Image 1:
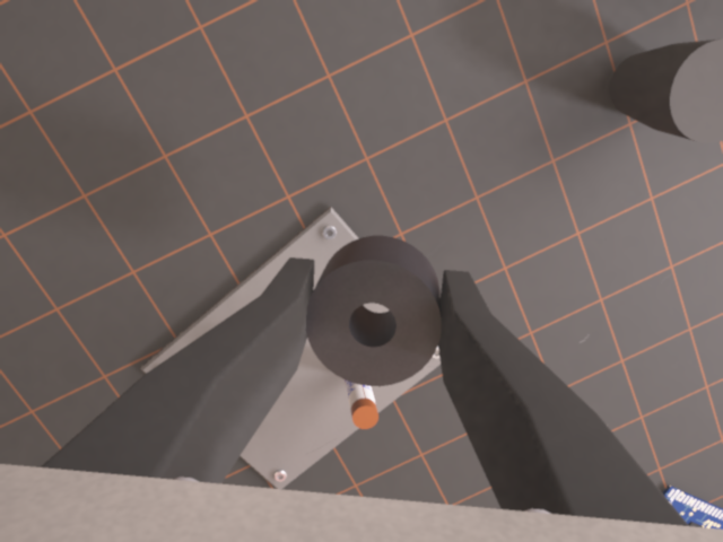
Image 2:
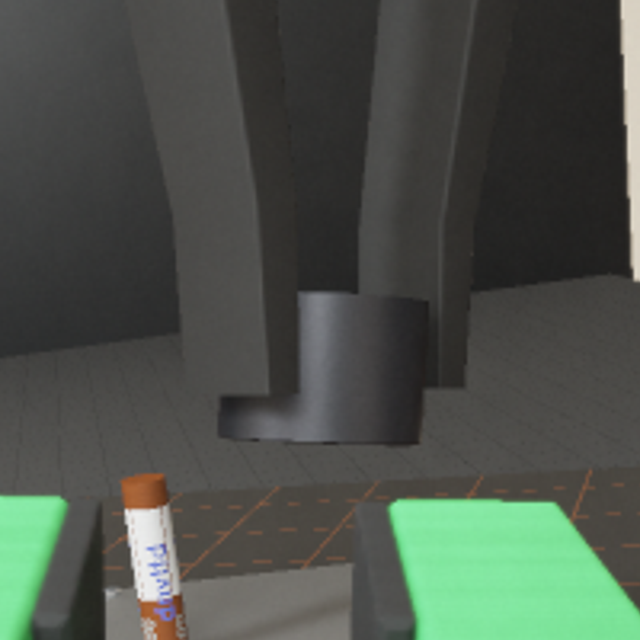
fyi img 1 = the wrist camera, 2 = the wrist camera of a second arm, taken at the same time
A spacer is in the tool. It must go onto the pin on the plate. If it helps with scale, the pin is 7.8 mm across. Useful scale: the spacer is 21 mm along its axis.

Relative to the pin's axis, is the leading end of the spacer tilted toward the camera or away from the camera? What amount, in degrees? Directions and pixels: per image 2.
9° toward

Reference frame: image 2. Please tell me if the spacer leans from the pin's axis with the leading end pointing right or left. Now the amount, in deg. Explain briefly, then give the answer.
Leading end at x=319, y=441
20 mm back along its center line: x=324, y=307
If it were straight, that would be at x=304, y=308
The difference has a component of 21.3 px right
At about 6.68 px/mm, that's 21.3 / 6.68 = 3.2 mm
Its back end leans asin(3.2 / 20) = 9° that way, so its leading end points left
Answer: 9° left

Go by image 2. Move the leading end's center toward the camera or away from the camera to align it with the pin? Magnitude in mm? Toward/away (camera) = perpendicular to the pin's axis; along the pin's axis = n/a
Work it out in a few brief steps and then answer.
Image 2: leading end at x=319, y=441, pin at x=143, y=478
Image 1: leading end at x=379, y=293, pin at x=365, y=417
Let g be the gap along the axis, d the offset away from image 2's camera, and s the offset to the right in image 2
s ≈ 29.1 mm
In image 2 it looks 2.0 mm out along the axis: 0.98 g + 0.2 d - 0.01 s = 2.0
In image 1 it looks 10.9 mm across the axis (right is positive): -0.85 d - 0.52 s = 10.9
Solving: g = 8.6 mm, d = -30.6 mm
Answer: 30.6 mm away
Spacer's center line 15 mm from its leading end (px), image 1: x=374, y=315
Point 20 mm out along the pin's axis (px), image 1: x=375, y=458
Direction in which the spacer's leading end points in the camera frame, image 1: [0.10, -0.31, 0.94]
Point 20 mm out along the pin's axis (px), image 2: x=126, y=362
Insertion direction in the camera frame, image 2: [0.12, 0.94, 0.32]
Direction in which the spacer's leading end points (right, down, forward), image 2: [-0.03, 0.99, 0.17]
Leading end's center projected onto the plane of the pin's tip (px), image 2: x=325, y=495
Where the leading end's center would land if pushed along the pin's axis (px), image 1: x=374, y=282
